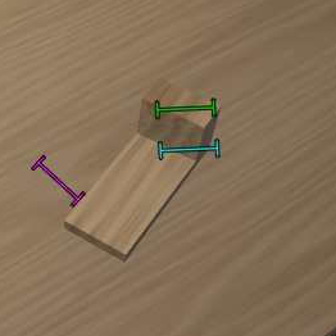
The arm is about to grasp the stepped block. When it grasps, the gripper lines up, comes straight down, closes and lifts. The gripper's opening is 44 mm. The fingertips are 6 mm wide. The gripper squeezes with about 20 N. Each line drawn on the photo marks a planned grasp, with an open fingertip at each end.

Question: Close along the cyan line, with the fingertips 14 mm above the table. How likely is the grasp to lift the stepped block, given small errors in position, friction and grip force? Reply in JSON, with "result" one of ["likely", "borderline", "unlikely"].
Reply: {"result": "unlikely"}
